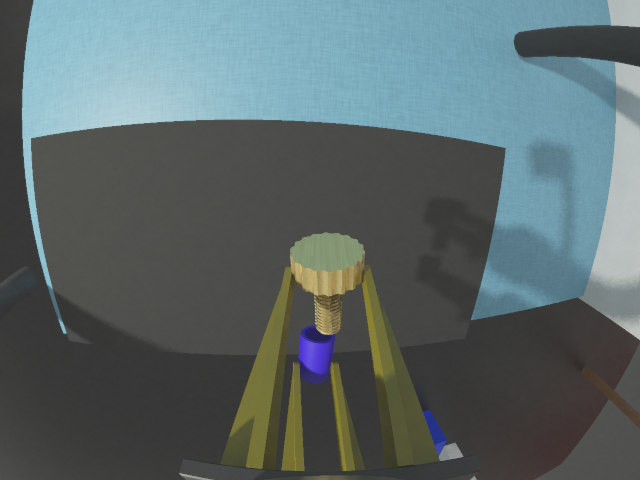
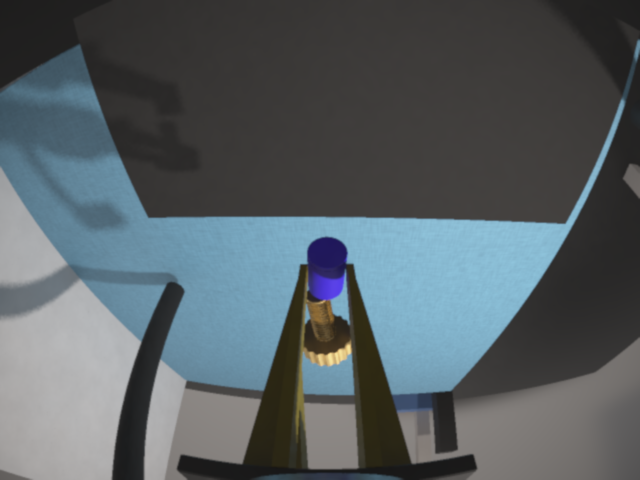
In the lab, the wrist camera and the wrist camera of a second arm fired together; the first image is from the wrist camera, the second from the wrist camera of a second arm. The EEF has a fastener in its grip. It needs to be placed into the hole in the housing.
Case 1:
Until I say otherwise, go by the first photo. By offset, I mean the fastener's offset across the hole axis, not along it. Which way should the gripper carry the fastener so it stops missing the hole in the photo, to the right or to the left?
It should carry it to the left.
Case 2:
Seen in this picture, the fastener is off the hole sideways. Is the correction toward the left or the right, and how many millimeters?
Toward the left, 5.7 mm
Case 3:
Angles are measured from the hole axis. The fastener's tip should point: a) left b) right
a
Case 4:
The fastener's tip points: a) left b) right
b
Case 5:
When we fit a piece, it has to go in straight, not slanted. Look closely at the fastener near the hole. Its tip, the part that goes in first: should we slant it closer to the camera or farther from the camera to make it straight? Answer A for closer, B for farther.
A
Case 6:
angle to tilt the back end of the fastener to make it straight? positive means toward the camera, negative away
-15.9°
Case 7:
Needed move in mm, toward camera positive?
-1.5 mm
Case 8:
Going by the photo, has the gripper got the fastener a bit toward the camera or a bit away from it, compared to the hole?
A bit toward the camera, 1.5 mm.
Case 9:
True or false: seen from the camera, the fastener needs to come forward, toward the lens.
False
